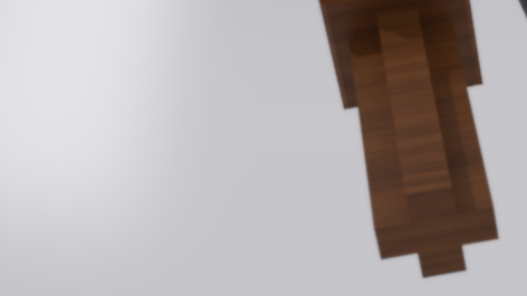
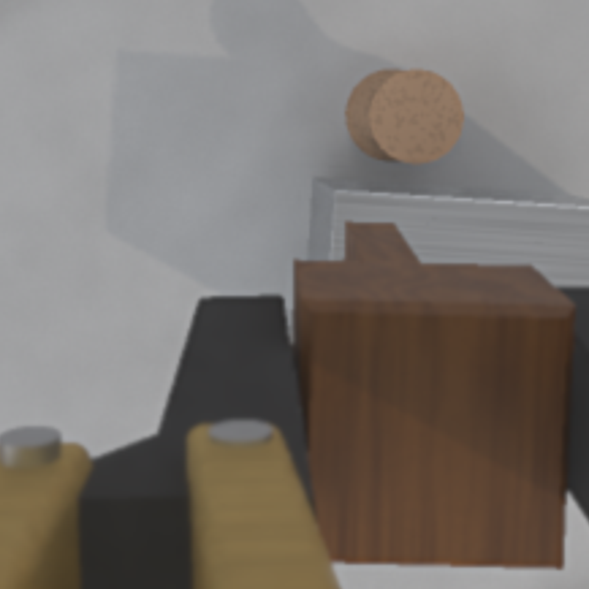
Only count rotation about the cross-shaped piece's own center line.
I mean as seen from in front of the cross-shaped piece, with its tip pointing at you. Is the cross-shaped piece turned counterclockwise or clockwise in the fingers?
Counterclockwise
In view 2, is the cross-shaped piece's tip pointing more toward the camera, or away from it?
Away
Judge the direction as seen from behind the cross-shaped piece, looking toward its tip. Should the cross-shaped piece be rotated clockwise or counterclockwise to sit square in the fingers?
Counterclockwise
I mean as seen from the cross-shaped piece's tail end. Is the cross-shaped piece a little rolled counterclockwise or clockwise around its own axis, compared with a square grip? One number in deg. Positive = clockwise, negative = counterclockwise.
3
